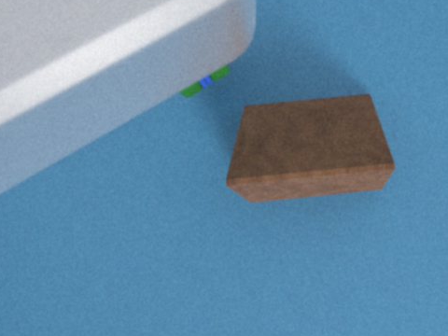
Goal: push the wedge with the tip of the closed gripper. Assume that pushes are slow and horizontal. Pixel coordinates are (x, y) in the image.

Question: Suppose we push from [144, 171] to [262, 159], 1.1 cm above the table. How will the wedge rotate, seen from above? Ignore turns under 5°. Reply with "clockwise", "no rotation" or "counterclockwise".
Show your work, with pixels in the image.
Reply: In the image, it goes mostly right.
The center of mass is at [311, 153].
The push's line passes through the center of mass.
Pushing right, through the center of mass, slides it with almost no turn.
Answer: no rotation
